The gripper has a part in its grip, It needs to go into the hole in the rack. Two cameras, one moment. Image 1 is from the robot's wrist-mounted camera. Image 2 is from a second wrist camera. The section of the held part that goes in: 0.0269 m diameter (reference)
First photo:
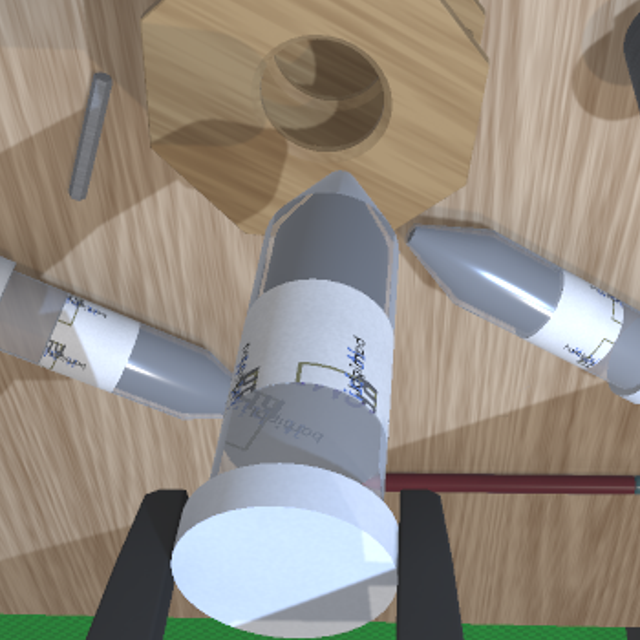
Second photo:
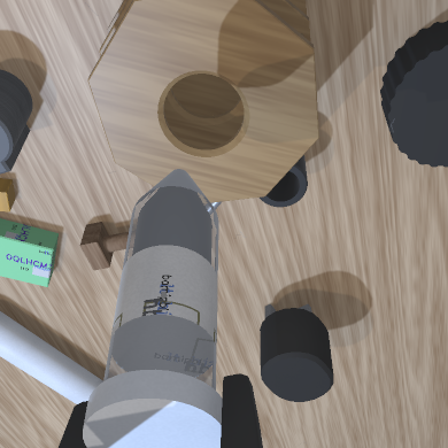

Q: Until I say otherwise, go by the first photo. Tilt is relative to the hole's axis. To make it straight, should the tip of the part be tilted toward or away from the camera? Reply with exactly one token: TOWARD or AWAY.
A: TOWARD

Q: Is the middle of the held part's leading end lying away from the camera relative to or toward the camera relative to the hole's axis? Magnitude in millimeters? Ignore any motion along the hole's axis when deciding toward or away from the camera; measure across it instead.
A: Toward, 2.5 mm

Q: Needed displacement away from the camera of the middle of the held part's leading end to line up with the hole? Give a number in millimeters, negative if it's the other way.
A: 2.5

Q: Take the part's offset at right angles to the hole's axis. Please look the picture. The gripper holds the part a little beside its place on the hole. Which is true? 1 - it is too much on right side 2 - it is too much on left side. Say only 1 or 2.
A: 1
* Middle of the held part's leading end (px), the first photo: (341, 183)
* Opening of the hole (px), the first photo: (321, 102)
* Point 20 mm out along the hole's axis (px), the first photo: (315, 147)
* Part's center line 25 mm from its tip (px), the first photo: (331, 253)
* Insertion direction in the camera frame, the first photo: [0.00, -0.73, 0.68]
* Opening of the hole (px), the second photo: (203, 116)
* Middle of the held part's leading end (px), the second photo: (179, 177)
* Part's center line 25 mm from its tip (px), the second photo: (175, 224)
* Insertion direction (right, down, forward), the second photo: [0.00, -0.73, 0.68]
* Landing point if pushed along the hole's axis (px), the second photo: (186, 124)
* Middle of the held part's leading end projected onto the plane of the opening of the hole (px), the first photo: (350, 97)

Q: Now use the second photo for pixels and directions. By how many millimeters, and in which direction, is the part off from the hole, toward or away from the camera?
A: 4.2 mm away from the camera

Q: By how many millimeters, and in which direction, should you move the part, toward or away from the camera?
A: 4.2 mm toward the camera

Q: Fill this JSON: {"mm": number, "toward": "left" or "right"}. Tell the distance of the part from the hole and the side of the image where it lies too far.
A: {"mm": 5.9, "toward": "left"}

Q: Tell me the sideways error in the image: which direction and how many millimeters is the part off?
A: Left, 5.9 mm
